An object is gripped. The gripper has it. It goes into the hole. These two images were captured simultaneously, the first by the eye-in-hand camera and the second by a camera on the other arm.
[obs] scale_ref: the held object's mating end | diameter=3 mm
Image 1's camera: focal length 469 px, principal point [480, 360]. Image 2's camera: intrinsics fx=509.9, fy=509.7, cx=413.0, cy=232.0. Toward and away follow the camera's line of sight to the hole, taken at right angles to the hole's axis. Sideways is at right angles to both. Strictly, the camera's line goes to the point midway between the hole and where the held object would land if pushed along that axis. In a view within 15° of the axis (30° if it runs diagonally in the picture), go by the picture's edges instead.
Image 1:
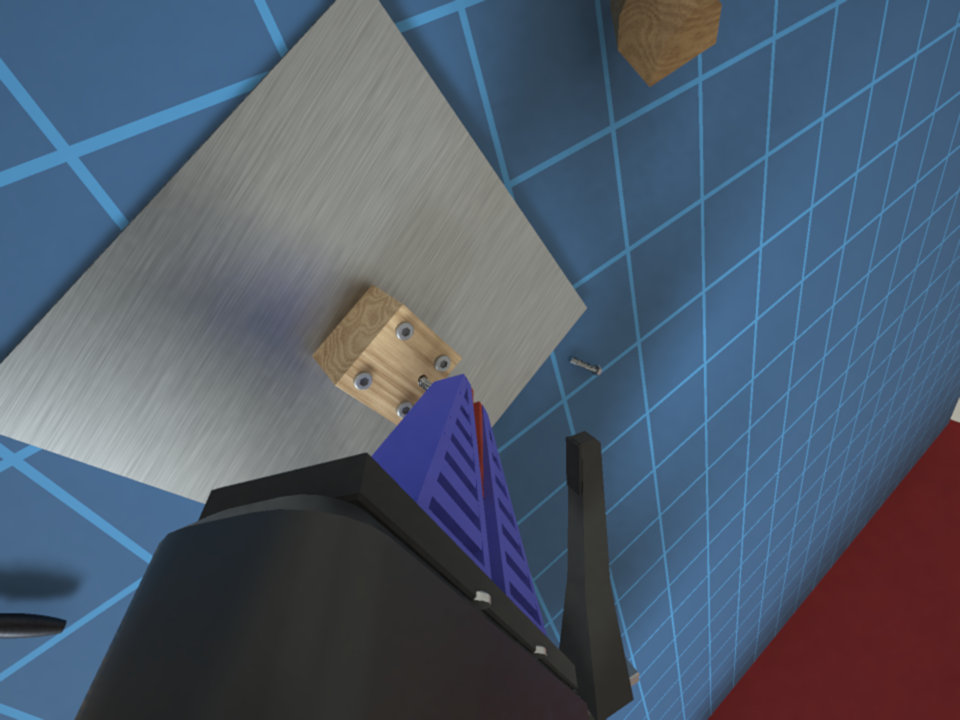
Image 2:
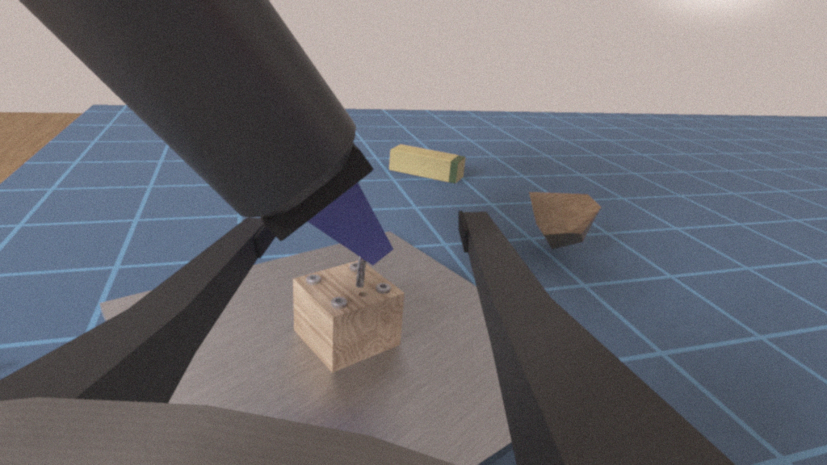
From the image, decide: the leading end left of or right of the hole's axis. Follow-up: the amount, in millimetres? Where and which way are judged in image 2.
left, 1.4 mm
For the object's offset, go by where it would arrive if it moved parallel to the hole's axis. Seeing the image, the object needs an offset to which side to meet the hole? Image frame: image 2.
The right
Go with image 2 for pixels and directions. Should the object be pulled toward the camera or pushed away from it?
pulled
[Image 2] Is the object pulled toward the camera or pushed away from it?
pushed
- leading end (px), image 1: [422, 381]
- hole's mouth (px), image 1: [422, 379]
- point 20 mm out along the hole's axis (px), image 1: [455, 408]
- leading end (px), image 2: [359, 285]
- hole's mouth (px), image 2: [363, 294]
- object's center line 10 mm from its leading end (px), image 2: [361, 261]
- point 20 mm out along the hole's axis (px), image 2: [365, 243]
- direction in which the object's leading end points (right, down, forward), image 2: [-0.13, 0.88, 0.46]
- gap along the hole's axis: 2.7 mm
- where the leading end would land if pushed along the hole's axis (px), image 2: [359, 292]
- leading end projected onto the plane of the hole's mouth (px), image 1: [418, 378]
